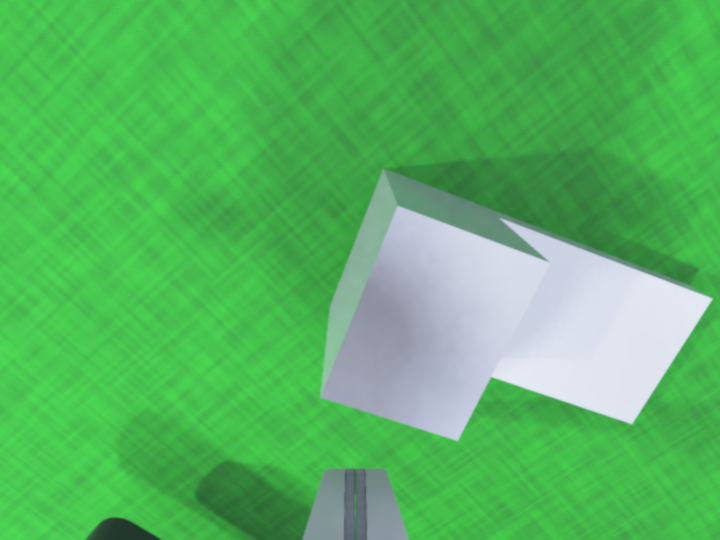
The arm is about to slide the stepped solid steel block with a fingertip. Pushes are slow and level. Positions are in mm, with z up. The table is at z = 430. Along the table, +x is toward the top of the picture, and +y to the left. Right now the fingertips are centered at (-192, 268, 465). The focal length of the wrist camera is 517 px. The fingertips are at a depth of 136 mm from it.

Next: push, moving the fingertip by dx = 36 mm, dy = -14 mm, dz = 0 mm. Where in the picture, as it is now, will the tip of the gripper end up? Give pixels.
(415, 352)

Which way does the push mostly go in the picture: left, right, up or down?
up

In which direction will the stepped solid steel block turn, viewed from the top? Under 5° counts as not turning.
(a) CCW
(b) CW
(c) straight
b
